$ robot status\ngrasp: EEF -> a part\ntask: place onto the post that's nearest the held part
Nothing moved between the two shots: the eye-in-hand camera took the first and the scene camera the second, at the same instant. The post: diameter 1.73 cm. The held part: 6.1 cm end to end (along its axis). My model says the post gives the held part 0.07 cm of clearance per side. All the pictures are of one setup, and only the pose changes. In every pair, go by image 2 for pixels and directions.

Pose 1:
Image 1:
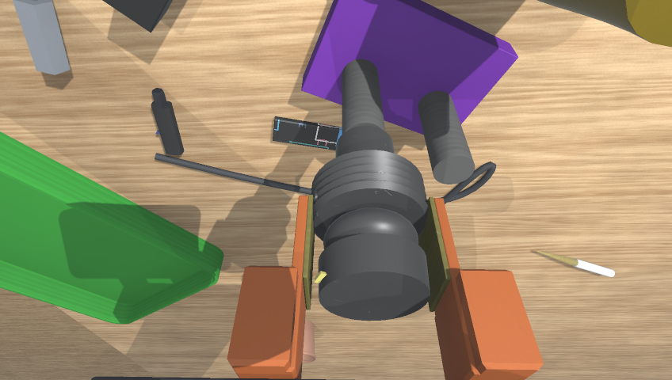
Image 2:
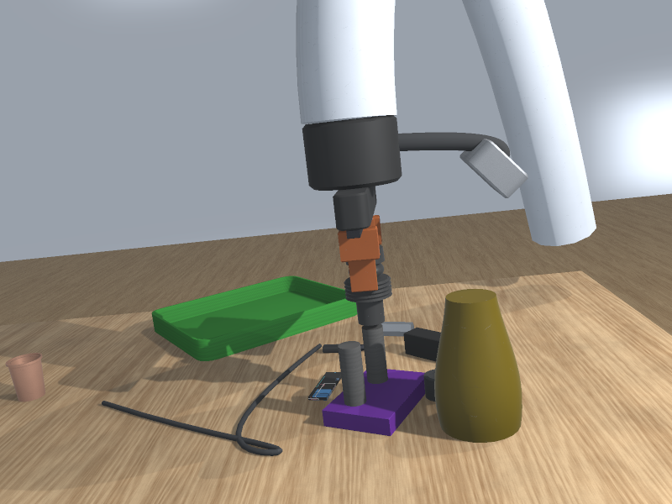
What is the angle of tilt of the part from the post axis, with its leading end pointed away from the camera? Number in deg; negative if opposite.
0
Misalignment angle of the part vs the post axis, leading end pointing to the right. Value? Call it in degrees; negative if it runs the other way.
0

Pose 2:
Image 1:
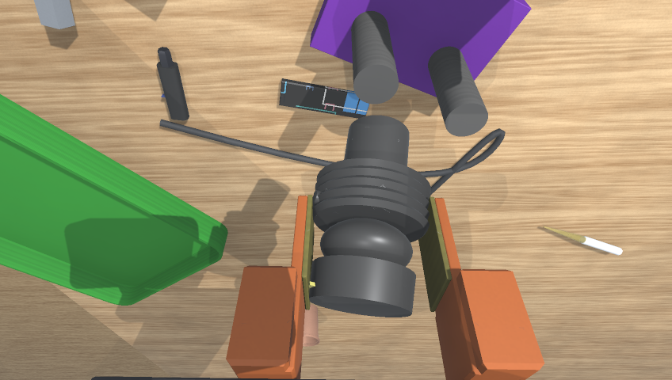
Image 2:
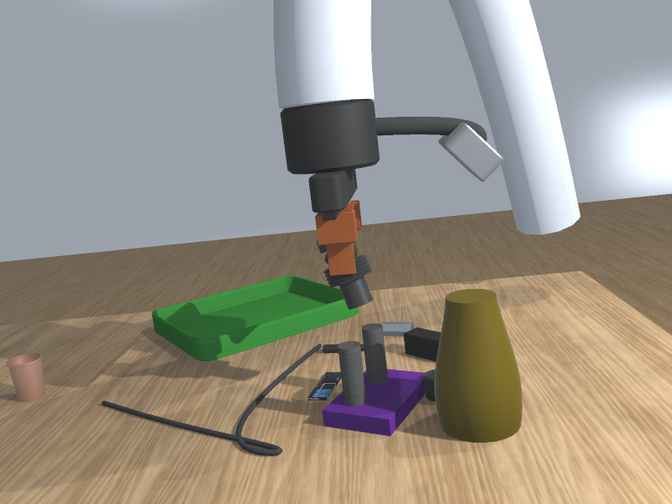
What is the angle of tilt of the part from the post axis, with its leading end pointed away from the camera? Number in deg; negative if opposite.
-9
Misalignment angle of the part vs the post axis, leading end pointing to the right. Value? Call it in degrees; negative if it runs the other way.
15

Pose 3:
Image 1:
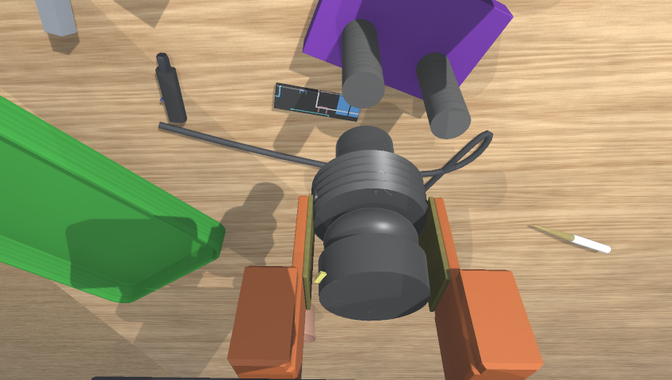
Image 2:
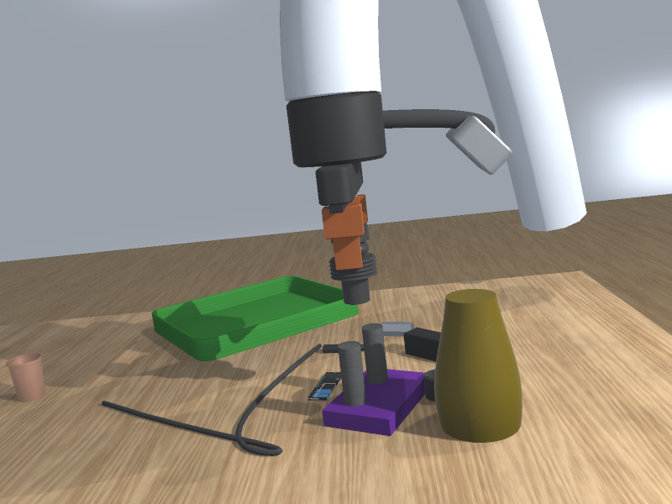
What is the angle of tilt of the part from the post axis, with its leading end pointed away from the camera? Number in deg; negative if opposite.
0
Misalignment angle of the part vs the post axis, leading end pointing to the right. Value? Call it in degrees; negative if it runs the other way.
0
